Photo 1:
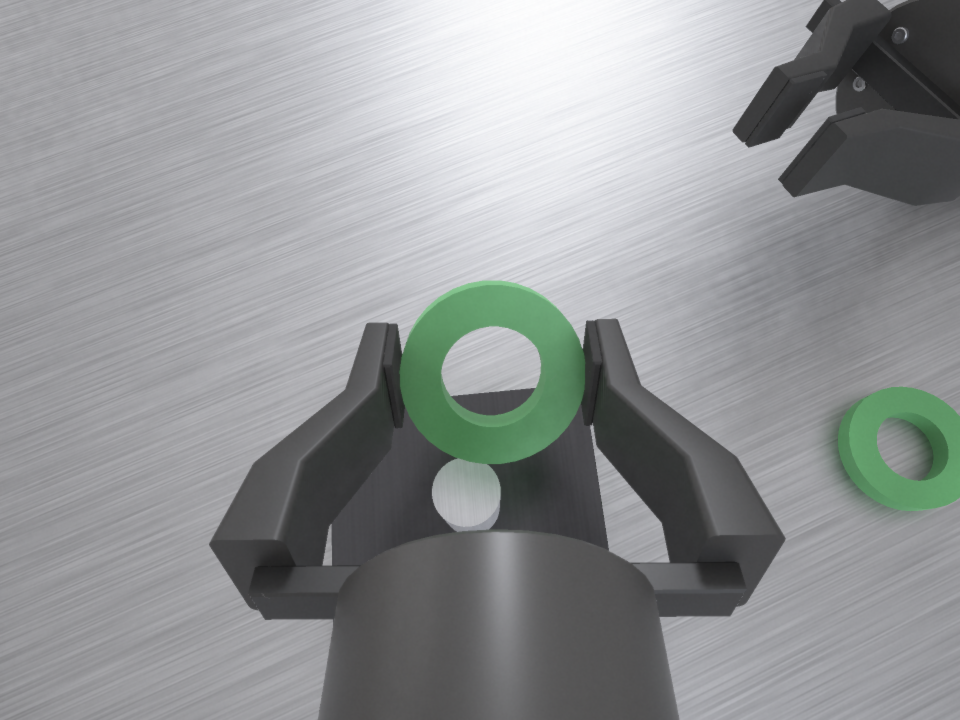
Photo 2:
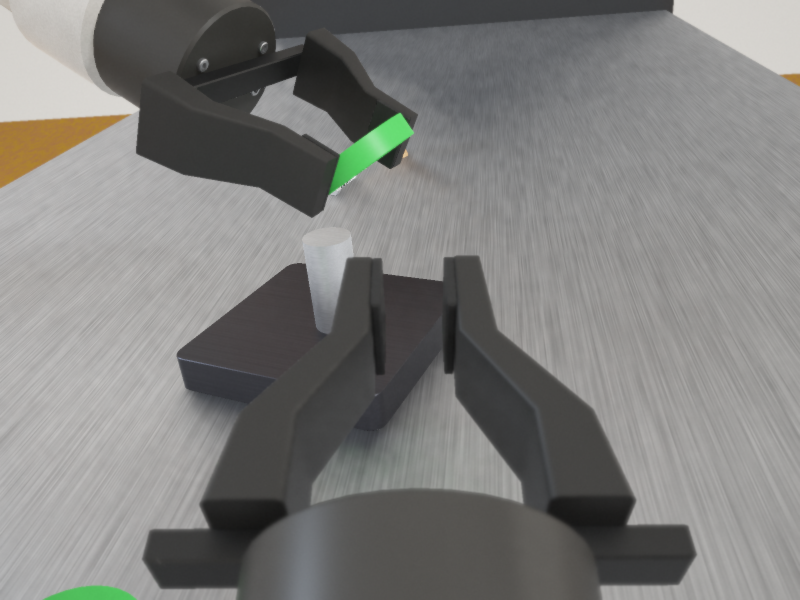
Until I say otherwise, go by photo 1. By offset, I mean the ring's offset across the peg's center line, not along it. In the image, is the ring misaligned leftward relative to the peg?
No

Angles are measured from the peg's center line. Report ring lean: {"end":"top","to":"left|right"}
{"end":"top","to":"right"}

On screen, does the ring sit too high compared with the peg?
Yes

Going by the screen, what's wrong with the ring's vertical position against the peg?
It's high

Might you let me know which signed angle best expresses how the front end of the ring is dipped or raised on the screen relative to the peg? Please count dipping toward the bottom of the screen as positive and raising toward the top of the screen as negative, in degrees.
-34°

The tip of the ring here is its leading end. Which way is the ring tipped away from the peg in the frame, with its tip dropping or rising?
rising
